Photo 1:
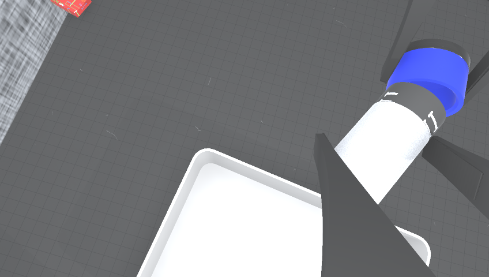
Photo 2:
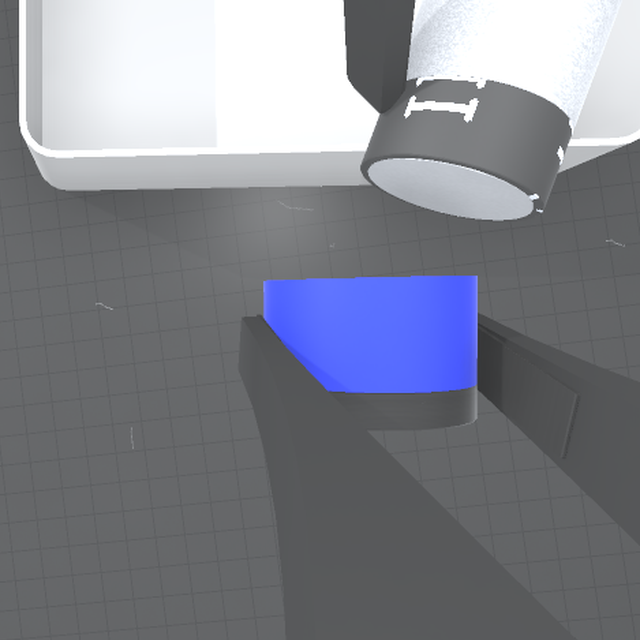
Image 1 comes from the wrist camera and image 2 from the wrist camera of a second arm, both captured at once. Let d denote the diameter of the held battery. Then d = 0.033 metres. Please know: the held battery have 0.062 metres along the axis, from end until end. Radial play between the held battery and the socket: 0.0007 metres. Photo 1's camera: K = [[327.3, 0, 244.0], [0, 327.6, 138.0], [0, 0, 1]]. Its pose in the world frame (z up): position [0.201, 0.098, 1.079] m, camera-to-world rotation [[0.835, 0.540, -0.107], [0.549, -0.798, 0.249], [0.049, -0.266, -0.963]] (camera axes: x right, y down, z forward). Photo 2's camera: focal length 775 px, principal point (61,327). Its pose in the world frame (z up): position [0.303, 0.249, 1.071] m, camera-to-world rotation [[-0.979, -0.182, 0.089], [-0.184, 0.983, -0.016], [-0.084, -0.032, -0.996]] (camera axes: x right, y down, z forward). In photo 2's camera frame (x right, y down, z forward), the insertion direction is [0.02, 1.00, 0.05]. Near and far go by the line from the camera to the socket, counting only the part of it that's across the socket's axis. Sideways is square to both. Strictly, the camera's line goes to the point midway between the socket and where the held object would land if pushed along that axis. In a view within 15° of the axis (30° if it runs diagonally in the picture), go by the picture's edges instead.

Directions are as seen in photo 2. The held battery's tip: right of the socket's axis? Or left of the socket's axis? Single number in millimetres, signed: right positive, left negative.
+15

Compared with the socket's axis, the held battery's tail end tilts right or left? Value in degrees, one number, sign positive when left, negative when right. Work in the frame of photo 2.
-19

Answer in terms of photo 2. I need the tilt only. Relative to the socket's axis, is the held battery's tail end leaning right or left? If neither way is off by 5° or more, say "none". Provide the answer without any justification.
right

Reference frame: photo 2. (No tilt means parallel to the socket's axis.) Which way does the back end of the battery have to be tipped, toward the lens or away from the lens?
Toward the lens

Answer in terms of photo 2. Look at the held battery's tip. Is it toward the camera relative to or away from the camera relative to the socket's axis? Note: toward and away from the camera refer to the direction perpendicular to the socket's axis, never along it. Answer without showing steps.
toward

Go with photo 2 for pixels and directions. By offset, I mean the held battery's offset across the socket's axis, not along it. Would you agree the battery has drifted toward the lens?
Yes
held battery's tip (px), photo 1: (414,105)
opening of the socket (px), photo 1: (421,100)
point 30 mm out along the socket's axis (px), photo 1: (412,143)
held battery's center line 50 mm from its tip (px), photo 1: (358,171)
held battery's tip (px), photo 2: (446,191)
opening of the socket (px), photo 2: (365,278)
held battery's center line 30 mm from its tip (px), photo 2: (501,44)
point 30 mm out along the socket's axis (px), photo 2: (364,136)
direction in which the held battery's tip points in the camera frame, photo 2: [-0.35, 0.94, 0.00]
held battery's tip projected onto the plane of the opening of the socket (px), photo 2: (446,276)
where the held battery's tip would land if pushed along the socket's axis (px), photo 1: (420,80)
